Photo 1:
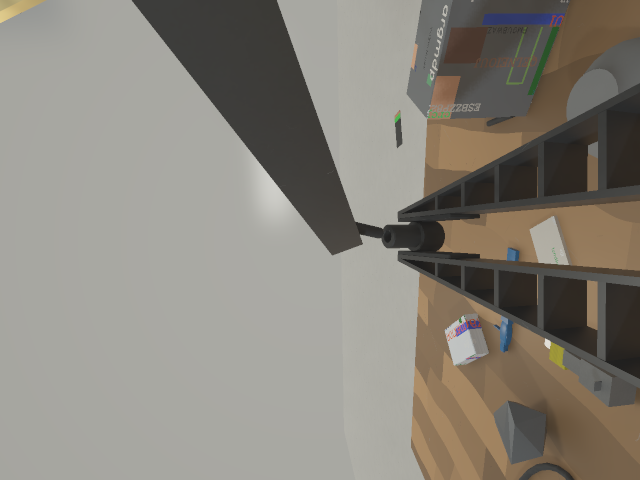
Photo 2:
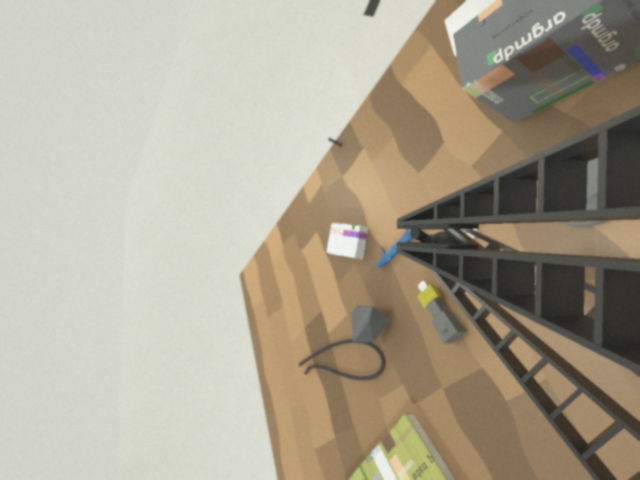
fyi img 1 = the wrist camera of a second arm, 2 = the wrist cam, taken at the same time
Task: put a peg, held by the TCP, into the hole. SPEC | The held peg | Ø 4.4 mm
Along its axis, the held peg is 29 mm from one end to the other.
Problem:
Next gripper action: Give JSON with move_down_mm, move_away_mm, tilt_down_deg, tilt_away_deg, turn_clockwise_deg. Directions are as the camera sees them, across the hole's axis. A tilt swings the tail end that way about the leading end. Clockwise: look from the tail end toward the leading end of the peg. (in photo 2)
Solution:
{"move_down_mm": 1.6, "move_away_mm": -0.1, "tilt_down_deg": 6, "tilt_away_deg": 9, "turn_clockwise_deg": 0}
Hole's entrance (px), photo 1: (387, 236)
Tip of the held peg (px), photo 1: (380, 233)
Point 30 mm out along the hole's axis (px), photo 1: (318, 236)
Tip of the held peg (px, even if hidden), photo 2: (430, 241)
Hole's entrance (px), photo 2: (432, 244)
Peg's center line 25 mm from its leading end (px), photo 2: (417, 234)
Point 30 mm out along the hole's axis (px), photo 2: (406, 245)
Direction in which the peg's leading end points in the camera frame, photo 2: [0.47, 0.11, 0.88]
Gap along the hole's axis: 2 mm
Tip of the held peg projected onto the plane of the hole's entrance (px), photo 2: (432, 241)
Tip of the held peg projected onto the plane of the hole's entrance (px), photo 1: (385, 233)
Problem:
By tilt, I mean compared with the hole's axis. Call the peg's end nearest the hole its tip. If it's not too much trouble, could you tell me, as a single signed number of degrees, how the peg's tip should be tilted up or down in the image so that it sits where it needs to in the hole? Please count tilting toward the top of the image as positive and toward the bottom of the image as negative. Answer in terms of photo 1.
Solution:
+10.3°
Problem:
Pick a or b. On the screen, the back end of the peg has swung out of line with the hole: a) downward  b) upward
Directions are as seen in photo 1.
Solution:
b
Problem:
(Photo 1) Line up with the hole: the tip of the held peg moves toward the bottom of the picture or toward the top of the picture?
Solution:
Down
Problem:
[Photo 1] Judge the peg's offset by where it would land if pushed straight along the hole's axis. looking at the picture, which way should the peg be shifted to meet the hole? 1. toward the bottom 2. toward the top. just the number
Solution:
1
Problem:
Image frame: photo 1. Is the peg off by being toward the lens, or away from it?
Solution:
Away from the lens, 1 mm.
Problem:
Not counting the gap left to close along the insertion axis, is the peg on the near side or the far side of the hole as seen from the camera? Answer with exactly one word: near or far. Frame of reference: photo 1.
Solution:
far
